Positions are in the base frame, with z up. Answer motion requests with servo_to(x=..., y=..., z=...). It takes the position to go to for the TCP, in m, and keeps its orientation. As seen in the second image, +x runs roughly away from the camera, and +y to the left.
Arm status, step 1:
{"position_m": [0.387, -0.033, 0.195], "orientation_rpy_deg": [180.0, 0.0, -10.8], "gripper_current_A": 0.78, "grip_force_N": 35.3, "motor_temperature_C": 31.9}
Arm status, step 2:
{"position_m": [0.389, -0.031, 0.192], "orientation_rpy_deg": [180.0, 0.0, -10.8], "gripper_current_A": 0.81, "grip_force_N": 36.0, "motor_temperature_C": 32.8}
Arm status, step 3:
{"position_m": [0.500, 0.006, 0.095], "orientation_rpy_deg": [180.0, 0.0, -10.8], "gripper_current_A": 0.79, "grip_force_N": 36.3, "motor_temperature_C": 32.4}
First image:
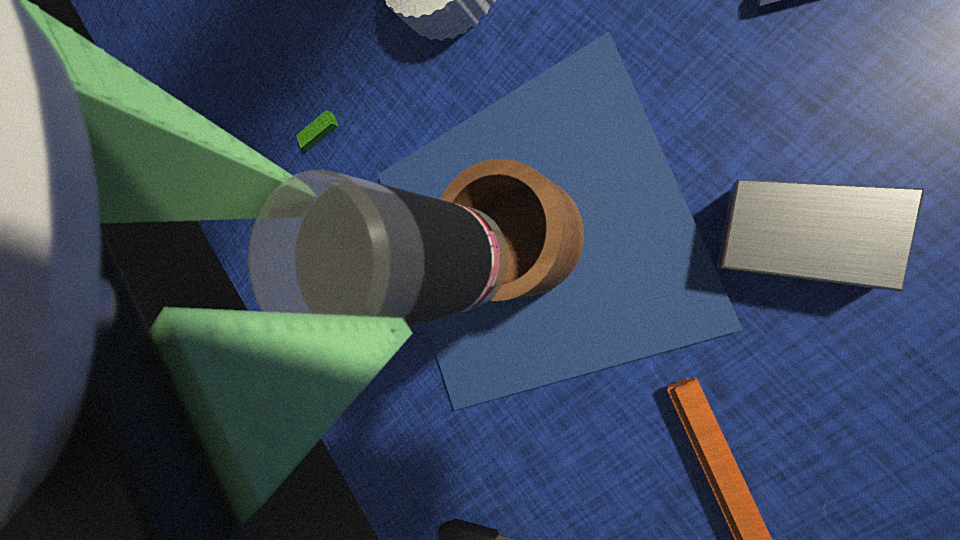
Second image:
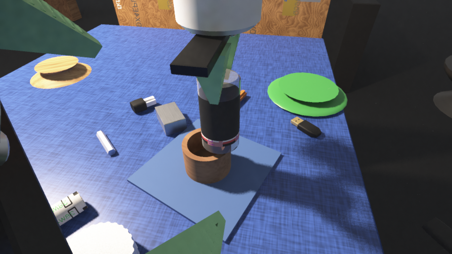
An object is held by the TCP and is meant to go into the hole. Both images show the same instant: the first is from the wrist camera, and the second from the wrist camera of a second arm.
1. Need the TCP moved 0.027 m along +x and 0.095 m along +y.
servo_to(x=0.527, y=0.101, z=0.095)
